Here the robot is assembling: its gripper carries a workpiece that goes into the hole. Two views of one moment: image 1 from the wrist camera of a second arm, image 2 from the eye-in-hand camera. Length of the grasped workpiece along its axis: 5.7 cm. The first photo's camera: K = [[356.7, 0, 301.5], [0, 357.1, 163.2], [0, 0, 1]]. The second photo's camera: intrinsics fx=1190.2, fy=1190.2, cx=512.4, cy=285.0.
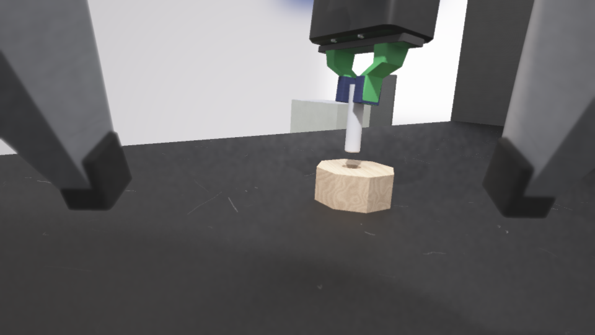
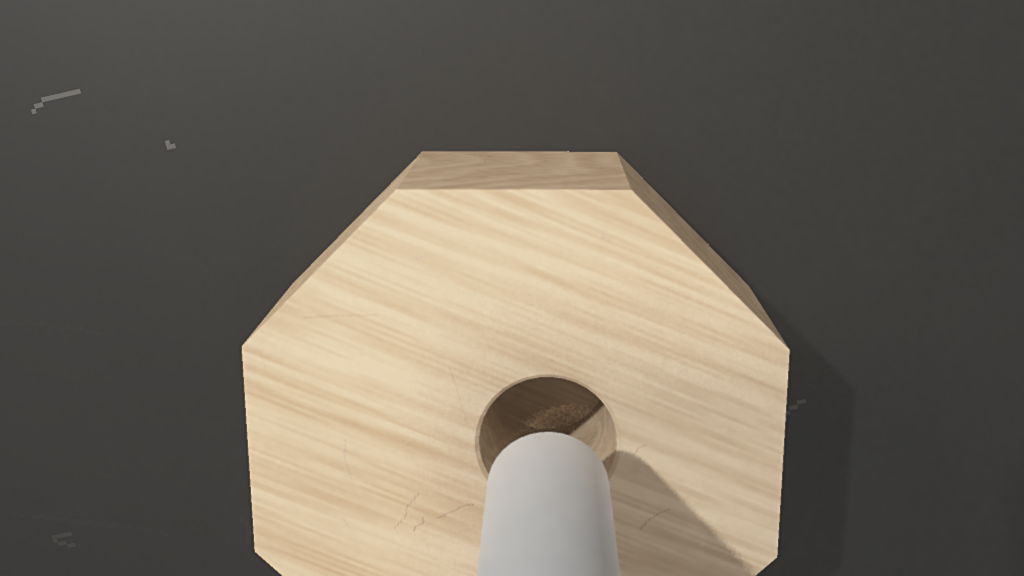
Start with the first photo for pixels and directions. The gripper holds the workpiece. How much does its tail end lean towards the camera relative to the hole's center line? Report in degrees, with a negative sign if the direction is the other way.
0
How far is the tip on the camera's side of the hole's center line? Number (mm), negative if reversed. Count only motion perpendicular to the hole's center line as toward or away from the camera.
0.4
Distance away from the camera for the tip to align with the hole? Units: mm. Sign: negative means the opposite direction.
0.4
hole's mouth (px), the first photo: (351,166)
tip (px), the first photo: (352,151)
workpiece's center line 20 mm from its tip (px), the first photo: (354,128)
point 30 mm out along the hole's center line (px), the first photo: (354,132)
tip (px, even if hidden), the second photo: (548,485)
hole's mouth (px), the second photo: (547,443)
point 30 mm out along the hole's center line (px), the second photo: (548,562)
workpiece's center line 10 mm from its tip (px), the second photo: (548,526)
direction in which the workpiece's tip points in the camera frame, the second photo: [0.03, -0.26, 0.97]
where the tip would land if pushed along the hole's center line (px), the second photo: (547,438)
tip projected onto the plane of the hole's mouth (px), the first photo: (350,166)
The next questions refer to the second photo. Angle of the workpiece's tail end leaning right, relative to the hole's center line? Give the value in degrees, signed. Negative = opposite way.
0
